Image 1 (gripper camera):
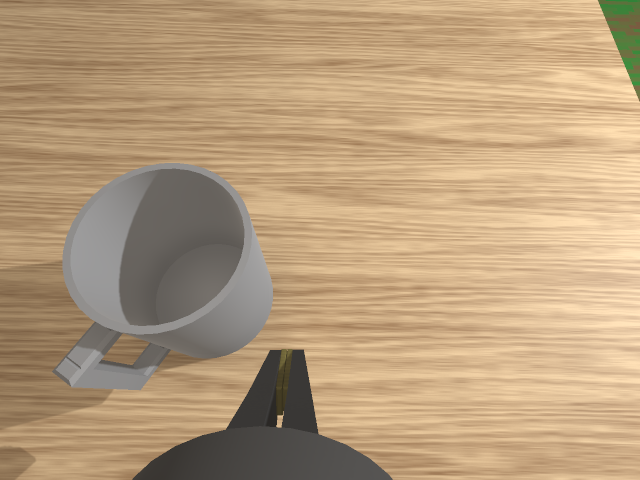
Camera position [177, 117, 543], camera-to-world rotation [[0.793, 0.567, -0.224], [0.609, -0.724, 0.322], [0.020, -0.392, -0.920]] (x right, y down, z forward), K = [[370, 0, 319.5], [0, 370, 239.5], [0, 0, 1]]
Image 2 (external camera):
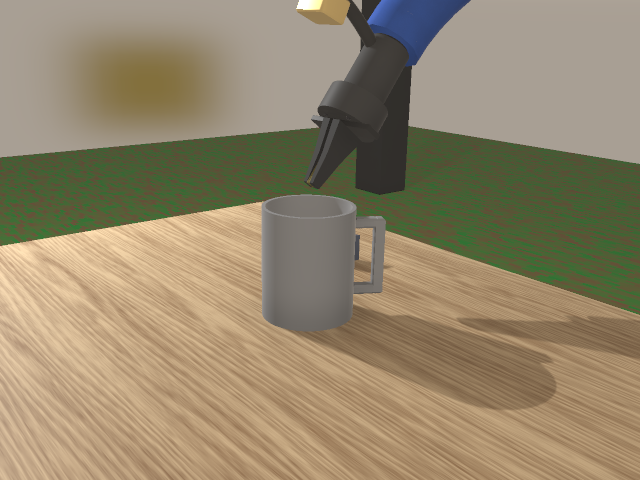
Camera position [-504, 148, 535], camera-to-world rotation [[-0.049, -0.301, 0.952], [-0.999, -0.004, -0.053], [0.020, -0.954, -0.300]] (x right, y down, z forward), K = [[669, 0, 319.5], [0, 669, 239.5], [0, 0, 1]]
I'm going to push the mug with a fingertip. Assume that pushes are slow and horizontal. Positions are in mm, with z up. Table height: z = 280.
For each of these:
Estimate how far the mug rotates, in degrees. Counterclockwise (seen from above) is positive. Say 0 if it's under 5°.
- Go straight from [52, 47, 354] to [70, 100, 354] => 0
